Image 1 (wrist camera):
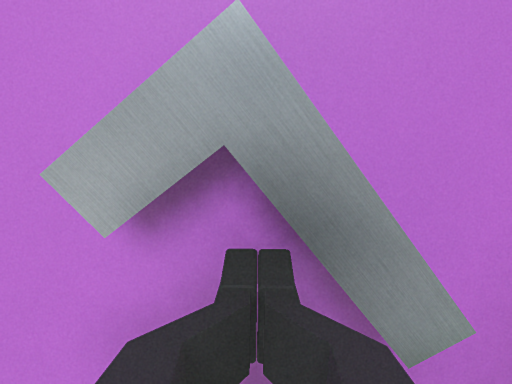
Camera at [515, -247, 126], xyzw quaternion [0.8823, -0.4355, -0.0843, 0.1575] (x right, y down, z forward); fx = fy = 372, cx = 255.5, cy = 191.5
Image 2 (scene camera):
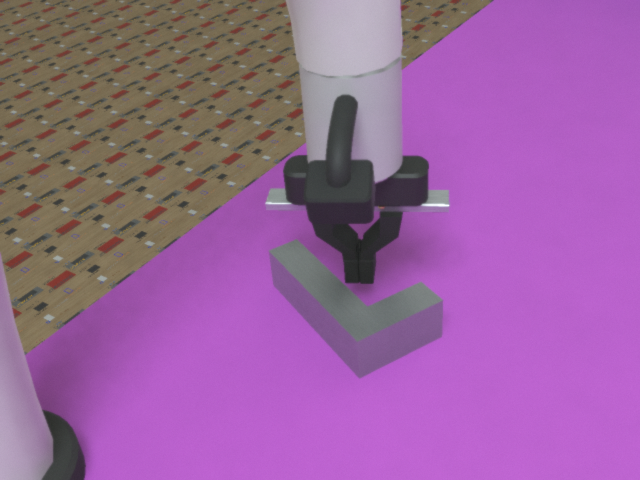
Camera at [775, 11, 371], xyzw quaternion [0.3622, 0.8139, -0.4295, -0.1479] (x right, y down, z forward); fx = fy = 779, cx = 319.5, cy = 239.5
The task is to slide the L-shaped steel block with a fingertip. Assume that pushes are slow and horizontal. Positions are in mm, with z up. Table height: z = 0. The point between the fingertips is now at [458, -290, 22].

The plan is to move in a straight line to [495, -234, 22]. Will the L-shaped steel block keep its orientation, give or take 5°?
No.

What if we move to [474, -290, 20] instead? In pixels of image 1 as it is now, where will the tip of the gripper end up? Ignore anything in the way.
[289, 245]

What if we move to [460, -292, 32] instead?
[266, 301]
